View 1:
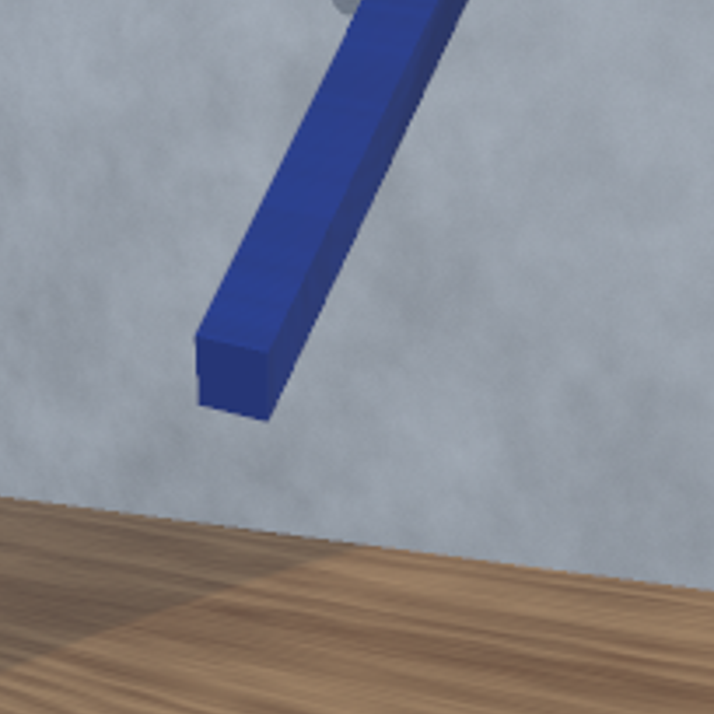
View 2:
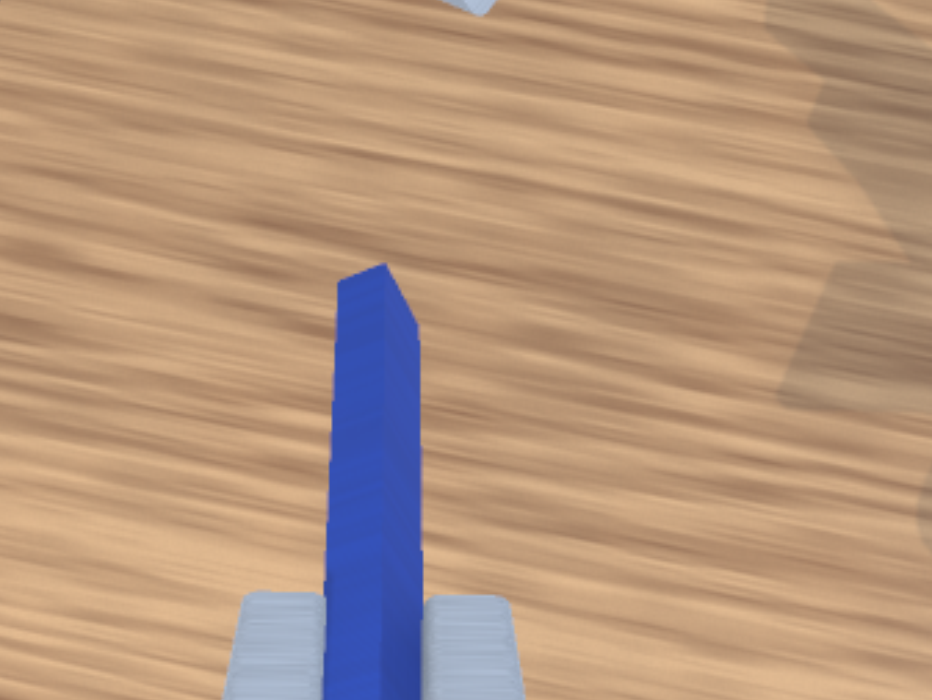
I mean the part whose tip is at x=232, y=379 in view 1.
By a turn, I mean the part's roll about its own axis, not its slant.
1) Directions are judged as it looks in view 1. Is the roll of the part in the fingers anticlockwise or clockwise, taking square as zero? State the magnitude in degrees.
clockwise, 25.7°
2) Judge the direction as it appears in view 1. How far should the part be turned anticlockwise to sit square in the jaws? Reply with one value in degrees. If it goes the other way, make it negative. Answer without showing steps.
25.7
